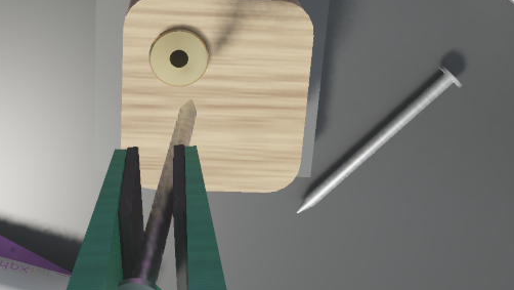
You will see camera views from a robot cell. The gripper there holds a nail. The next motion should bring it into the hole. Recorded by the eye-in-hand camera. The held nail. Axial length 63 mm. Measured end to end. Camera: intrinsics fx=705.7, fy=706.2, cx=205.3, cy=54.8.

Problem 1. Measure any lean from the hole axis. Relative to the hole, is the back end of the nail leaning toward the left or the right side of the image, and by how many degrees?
Toward the left side, 8 degrees

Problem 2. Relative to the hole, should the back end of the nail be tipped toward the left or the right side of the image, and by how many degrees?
Toward the right side, 8 degrees

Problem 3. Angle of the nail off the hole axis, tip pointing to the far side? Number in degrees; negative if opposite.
-6

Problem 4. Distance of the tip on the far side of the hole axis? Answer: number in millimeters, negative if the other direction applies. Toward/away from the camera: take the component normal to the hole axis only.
6.9

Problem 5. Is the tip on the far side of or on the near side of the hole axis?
Far side

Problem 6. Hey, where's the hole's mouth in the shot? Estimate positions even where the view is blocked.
x=179, y=58

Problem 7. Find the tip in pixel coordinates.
x=191, y=100

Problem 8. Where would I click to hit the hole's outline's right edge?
x=188, y=58

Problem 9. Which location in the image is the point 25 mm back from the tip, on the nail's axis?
x=175, y=160

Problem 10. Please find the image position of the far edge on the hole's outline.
x=179, y=67

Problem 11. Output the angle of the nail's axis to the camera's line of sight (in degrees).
28

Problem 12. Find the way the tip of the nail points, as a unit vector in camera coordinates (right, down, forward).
[0.10, -0.40, 0.91]

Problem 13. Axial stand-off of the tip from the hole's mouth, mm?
8.9 mm

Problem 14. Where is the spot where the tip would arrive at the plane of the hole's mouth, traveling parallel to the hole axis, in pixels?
x=190, y=86
